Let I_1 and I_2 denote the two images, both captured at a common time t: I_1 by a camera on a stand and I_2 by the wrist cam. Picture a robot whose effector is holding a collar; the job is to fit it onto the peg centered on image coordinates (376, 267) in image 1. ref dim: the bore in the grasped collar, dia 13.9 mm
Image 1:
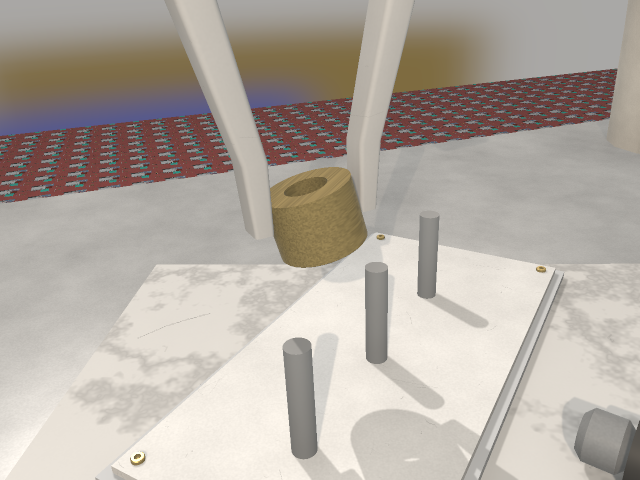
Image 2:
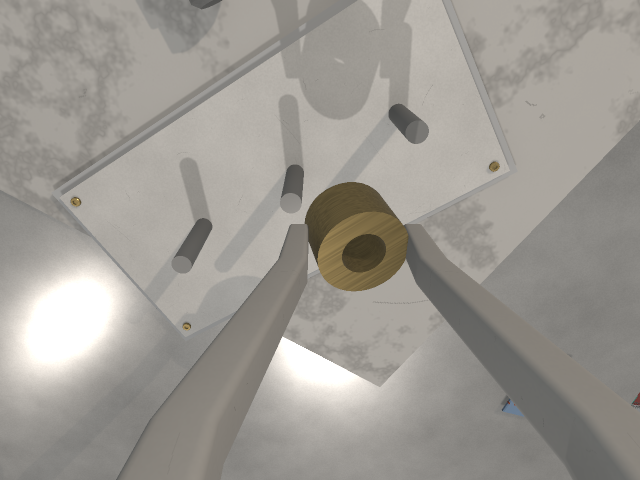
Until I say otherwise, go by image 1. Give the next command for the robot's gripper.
Tilt the collar's back end 14° right, pivoting on its leading end. Shift the collar 17.0 mm right and 9.1 mm away from the camera. Then guide it straight on.
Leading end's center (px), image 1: (324, 244)
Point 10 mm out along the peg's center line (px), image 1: (376, 240)
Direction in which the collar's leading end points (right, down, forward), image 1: [0.28, 0.87, 0.41]
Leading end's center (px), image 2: (345, 220)
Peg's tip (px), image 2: (290, 203)
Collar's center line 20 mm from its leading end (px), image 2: (363, 253)
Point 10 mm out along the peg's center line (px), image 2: (289, 213)
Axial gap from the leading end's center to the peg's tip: 13.6 mm
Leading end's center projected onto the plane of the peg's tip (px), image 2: (343, 205)
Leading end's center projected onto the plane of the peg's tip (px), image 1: (326, 281)

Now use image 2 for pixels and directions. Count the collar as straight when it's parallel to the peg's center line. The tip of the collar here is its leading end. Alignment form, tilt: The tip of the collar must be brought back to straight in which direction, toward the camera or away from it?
The tip must be brought back 7° away from the camera.
